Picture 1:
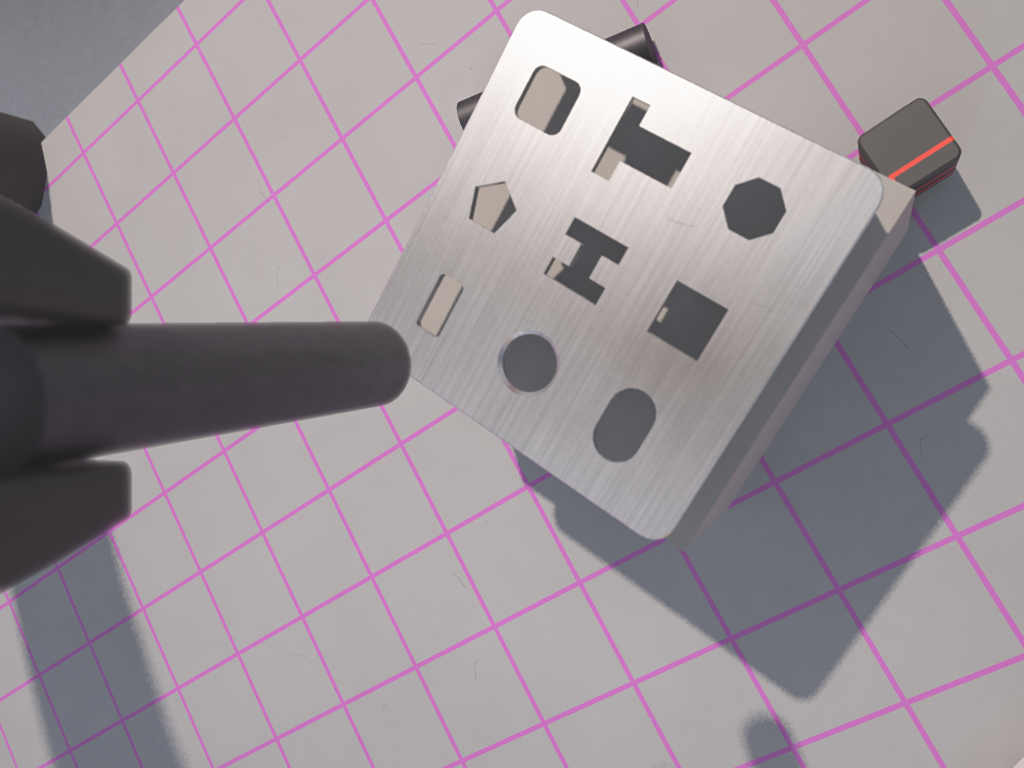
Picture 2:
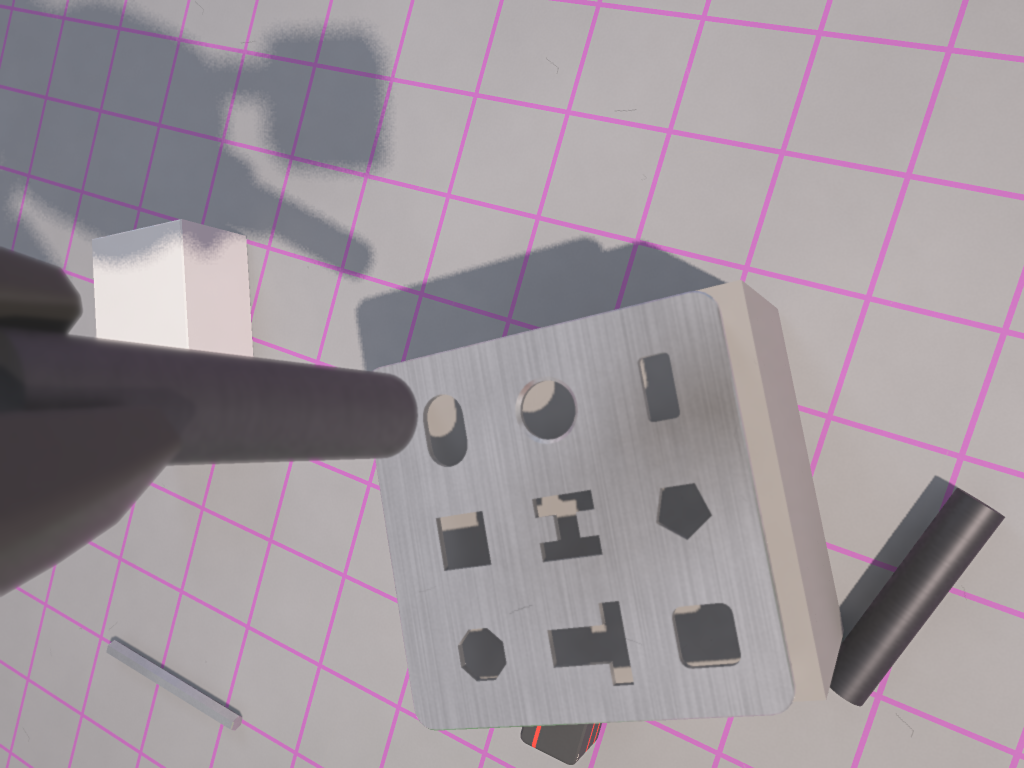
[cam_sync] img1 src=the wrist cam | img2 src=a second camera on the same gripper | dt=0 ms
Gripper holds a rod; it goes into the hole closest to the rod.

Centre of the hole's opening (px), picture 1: (527, 363)
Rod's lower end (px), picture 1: (373, 363)
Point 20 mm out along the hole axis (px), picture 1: (496, 363)
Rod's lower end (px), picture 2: (381, 415)
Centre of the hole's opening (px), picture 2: (546, 410)
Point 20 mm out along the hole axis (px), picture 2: (514, 410)
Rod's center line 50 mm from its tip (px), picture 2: (153, 405)
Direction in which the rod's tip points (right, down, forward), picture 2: [0.44, 0.05, 0.90]
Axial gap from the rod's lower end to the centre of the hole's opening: 76 mm
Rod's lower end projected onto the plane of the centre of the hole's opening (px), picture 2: (543, 413)
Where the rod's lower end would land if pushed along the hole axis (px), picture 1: (531, 362)

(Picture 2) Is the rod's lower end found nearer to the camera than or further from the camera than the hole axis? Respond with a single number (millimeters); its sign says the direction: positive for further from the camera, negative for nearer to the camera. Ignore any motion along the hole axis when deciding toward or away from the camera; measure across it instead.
1

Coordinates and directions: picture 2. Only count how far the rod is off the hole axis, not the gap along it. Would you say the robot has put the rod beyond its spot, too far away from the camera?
Yes

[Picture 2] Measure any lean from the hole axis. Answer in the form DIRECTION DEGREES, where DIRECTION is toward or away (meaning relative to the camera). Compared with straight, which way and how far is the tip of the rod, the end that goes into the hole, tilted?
toward 2

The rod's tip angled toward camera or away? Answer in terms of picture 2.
toward

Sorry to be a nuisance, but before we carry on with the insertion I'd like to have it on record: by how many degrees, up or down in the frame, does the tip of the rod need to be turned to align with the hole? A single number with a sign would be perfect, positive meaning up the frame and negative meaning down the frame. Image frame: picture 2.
+2°

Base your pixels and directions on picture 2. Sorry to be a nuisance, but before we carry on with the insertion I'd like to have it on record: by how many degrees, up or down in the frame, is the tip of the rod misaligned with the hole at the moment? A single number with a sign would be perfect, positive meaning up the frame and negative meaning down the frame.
-2°

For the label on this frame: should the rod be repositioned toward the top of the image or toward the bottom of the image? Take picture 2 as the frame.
Top

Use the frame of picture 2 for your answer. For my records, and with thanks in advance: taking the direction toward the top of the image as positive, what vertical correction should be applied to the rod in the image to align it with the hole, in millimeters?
+1 mm

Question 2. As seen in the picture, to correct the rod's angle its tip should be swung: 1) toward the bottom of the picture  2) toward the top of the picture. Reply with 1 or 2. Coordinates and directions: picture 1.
1

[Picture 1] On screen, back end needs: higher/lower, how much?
Higher, 3°
